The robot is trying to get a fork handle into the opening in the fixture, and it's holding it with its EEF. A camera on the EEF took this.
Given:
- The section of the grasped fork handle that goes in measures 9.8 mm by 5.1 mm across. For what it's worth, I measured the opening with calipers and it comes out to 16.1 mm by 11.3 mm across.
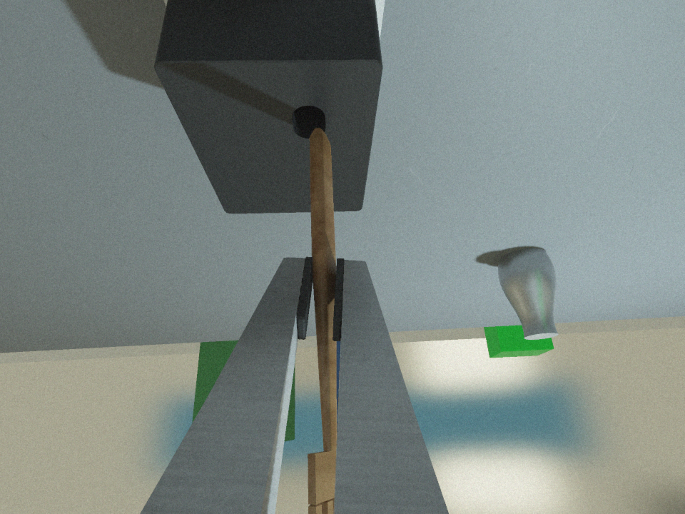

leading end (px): (320, 133)
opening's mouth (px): (309, 123)
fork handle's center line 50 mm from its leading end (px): (324, 265)
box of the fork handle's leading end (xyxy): [313, 127, 326, 138]
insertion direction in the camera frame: [-0.04, -0.92, 0.40]
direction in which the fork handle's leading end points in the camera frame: [-0.05, -0.92, 0.40]
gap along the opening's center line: 0.0019 m
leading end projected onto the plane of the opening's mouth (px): (319, 129)
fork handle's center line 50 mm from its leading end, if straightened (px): (323, 265)
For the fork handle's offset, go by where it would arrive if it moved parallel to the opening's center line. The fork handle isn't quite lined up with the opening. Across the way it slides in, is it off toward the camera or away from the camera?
away
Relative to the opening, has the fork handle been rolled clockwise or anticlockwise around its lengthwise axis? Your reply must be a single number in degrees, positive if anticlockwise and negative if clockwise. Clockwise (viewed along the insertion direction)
28
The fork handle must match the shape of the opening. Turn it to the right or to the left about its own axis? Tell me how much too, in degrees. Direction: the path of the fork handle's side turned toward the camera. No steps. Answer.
right, 28 deg
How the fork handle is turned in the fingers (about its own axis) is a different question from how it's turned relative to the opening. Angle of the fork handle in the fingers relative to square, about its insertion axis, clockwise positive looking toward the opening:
-27°
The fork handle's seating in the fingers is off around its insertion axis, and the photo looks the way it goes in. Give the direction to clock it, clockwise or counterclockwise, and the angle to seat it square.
clockwise, 27°
